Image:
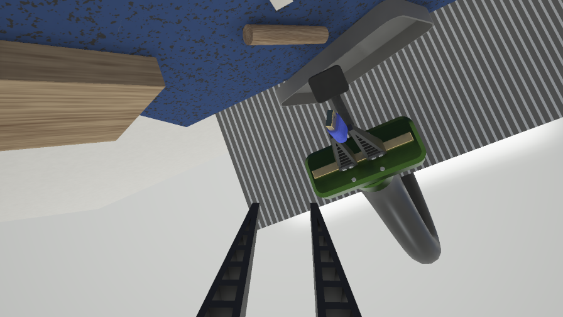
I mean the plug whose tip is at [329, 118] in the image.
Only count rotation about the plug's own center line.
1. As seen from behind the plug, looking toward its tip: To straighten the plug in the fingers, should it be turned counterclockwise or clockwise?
Clockwise
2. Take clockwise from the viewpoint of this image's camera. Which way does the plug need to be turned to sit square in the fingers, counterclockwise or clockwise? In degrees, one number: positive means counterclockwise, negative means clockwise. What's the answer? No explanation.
+26
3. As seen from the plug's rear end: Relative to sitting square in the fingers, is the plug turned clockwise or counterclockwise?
Counterclockwise
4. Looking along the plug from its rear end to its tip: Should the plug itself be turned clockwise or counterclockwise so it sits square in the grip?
Clockwise
